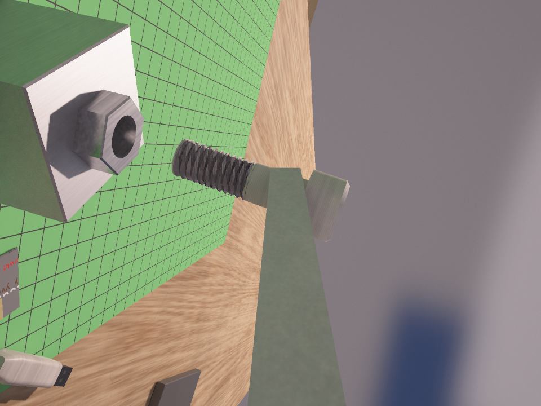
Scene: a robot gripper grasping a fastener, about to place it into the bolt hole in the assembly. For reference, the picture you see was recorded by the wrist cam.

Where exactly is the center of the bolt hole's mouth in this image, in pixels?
(124, 137)
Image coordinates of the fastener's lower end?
(180, 156)
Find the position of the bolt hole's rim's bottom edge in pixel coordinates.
(119, 158)
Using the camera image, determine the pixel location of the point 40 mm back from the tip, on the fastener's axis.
(333, 210)
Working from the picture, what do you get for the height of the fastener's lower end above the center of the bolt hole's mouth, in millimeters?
16.2 mm
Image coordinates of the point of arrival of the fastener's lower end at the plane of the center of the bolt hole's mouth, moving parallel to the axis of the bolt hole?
(121, 141)
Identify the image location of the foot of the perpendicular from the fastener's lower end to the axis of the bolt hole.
(182, 152)
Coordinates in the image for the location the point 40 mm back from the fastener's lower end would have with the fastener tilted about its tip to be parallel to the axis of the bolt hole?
(337, 198)
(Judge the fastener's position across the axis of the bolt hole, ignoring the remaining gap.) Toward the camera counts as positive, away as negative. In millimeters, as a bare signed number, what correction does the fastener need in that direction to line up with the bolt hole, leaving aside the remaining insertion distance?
-0.8
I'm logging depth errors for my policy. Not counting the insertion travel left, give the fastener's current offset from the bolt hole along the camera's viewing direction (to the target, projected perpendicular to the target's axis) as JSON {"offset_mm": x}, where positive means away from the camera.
{"offset_mm": -0.8}
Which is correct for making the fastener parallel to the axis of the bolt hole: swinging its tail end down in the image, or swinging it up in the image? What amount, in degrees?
up, 4°
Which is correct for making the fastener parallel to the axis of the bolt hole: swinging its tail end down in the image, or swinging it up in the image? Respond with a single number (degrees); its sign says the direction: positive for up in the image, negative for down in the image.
4
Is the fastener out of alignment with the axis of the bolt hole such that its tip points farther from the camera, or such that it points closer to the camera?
closer
